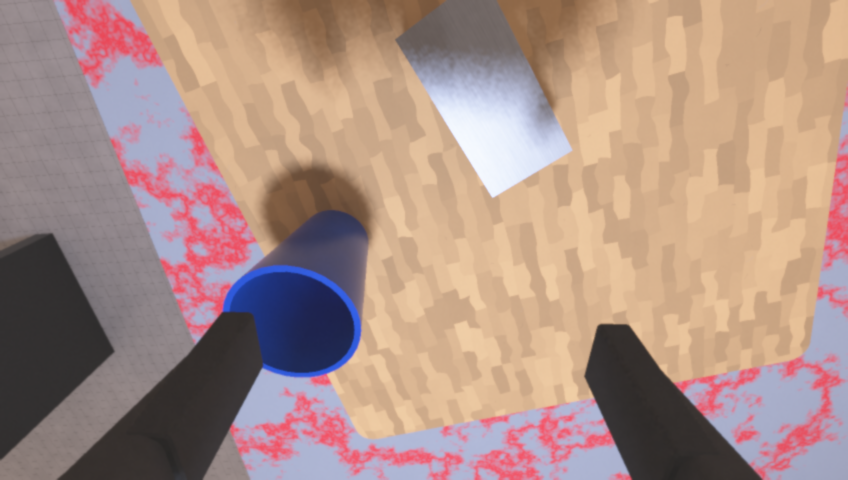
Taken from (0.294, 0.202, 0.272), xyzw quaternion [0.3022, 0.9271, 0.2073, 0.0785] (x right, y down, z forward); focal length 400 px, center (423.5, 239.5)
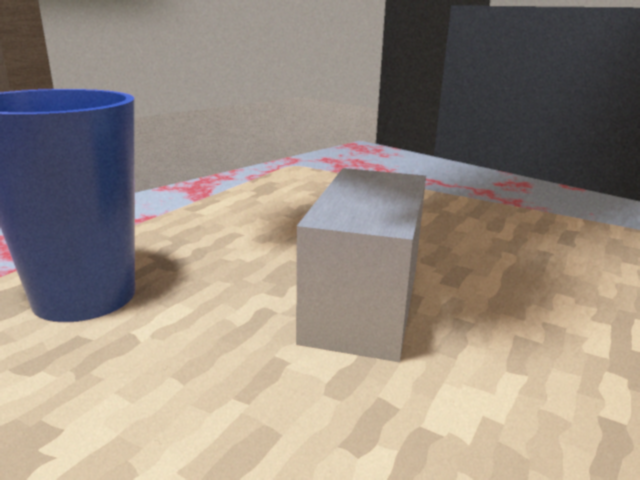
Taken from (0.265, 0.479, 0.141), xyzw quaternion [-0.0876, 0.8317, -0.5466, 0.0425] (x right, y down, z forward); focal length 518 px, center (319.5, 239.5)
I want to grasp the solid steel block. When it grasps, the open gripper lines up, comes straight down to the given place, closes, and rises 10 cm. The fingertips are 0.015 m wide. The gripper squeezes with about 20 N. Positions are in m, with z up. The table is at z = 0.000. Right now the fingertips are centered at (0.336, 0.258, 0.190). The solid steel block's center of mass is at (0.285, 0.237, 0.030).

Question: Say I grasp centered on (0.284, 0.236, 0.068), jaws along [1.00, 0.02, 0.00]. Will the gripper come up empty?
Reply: Yes
